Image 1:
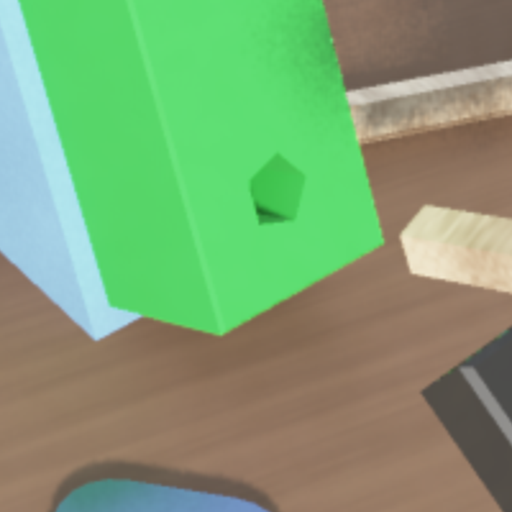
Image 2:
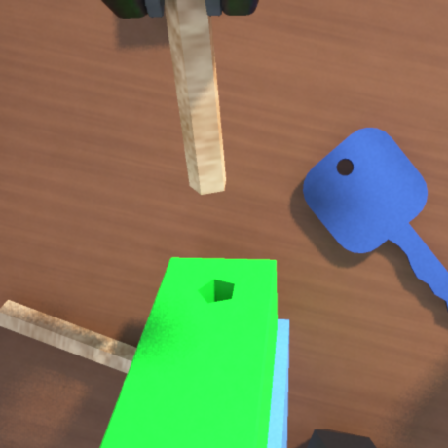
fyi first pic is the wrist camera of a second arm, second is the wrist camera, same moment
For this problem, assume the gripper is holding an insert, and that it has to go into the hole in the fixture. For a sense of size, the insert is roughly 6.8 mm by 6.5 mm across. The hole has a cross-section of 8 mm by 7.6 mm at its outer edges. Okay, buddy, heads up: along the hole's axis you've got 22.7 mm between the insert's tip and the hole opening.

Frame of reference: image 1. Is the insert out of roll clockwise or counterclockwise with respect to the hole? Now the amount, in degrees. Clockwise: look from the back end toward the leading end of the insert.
4° counterclockwise
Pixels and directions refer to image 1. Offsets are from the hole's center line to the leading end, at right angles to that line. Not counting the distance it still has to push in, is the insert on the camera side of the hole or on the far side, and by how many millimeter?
On the far side, 1.1 mm.
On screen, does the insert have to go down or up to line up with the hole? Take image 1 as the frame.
Up
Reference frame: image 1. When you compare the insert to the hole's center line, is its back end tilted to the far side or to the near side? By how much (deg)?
0°
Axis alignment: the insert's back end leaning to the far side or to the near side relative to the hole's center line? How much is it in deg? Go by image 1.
0°
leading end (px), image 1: [426, 240]
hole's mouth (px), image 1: [277, 191]
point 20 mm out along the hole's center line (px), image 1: [403, 212]
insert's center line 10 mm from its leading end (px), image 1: [497, 253]
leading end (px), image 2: [209, 185]
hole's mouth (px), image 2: [217, 290]
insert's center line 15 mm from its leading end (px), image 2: [199, 102]
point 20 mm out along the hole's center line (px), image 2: [206, 206]
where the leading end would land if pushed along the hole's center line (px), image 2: [220, 282]
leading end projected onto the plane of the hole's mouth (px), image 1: [281, 214]
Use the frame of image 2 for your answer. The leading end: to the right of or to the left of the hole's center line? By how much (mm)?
0.8 mm right
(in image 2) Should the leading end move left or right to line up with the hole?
left
